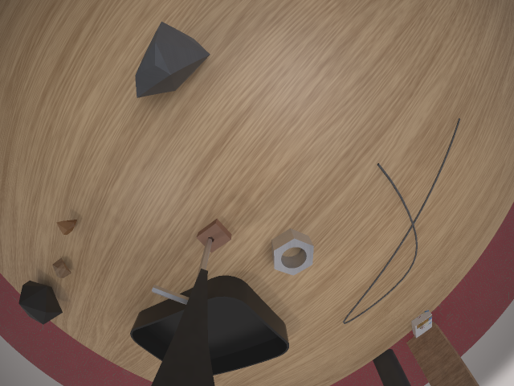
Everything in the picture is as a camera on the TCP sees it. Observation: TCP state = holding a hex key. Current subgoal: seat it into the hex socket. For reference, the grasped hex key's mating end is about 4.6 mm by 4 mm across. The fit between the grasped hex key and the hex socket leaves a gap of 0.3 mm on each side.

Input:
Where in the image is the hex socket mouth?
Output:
(210, 240)

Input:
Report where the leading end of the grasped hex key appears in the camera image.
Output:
(209, 240)

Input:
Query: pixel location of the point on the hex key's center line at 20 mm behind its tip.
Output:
(205, 254)

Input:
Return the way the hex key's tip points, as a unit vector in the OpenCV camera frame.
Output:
[-0.03, -0.32, 0.95]

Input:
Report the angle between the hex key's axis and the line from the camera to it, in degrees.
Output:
32

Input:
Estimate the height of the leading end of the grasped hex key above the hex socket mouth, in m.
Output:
0.001

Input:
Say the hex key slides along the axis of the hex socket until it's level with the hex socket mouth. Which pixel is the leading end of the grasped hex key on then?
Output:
(209, 239)

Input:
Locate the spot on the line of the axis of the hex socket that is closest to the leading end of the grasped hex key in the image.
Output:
(210, 240)

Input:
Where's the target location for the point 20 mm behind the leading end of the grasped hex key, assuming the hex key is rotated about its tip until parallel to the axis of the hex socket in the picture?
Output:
(205, 254)

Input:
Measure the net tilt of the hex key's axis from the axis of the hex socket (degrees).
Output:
0

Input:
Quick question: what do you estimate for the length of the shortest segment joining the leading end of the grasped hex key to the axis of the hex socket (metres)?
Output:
0.001
